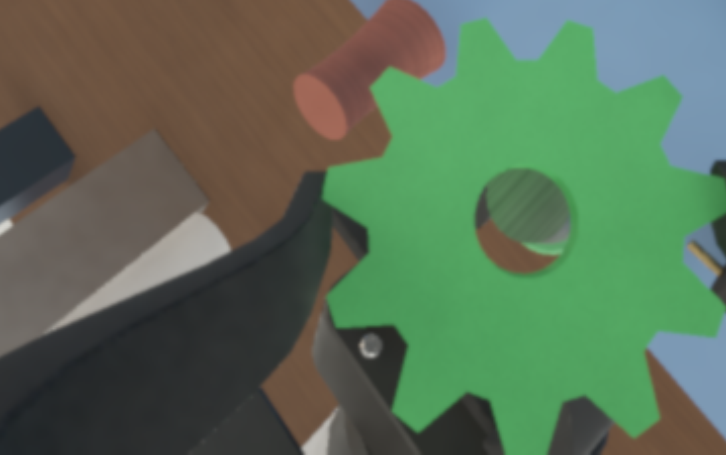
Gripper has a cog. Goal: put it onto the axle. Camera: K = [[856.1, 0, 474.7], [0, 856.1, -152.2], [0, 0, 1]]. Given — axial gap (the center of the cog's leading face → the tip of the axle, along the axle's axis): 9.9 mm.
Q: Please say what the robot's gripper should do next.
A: Tilt the cog's back end 15 deg left, pivoting on its leading end. Shift the cog 0.8 mm left and 3.6 mm toward the top of the picture. Then slide it straight on.
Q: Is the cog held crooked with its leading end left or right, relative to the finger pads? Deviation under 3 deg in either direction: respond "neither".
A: neither
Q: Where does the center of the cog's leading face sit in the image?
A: (522,219)
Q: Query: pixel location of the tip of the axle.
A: (529,195)
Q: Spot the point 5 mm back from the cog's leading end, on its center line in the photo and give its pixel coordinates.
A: (524,219)
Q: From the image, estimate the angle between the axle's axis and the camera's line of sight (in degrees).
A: 11 deg
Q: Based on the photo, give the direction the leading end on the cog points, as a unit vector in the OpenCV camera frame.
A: [-0.01, 0.39, 0.92]
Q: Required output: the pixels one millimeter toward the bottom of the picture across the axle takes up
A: 7.0
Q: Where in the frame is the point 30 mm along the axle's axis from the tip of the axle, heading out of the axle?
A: (482,183)
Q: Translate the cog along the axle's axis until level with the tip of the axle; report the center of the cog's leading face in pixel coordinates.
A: (535,220)
